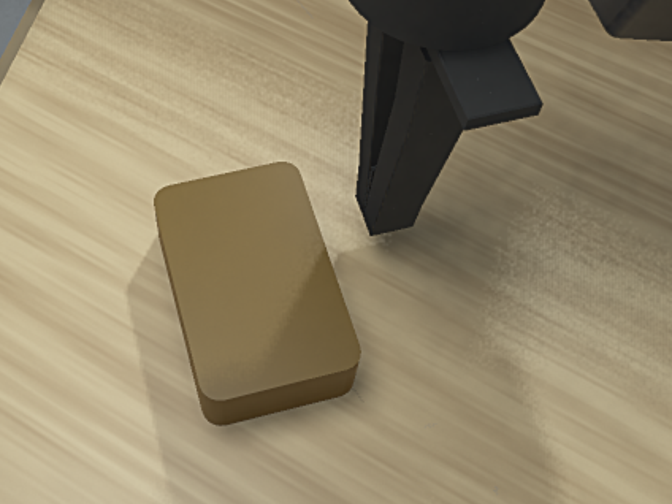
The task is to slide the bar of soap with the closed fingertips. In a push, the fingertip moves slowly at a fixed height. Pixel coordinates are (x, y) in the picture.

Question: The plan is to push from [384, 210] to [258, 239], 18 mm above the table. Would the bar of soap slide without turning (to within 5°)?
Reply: No
